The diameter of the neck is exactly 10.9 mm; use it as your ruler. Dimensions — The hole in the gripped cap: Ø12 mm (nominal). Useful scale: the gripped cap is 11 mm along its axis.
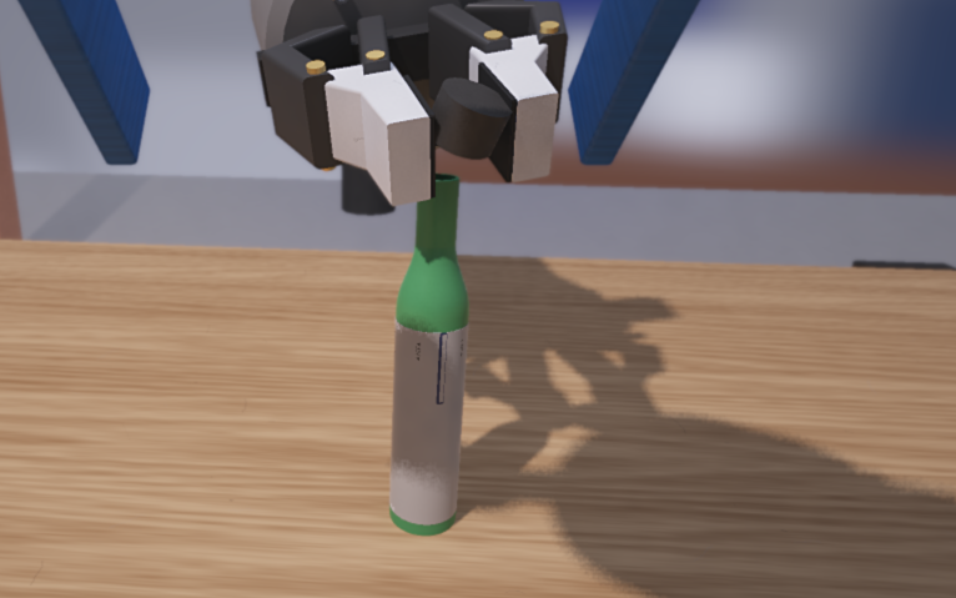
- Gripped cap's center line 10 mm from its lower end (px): (475, 102)
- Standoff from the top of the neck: 11 mm
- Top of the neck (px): (438, 176)
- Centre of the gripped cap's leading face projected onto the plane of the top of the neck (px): (455, 188)

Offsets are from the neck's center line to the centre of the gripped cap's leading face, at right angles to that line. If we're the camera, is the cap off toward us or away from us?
toward us

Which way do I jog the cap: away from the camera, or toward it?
away

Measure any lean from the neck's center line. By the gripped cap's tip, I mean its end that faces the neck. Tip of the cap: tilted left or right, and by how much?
Left by 20°
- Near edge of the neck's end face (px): (438, 180)
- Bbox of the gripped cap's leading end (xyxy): [424, 120, 491, 160]
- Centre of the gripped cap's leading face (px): (457, 139)

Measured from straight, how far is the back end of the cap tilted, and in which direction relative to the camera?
19°, toward the camera

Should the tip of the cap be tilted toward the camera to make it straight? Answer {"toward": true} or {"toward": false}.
{"toward": true}
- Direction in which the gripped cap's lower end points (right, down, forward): [-0.31, 0.74, 0.60]
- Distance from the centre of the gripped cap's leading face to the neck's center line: 15 mm
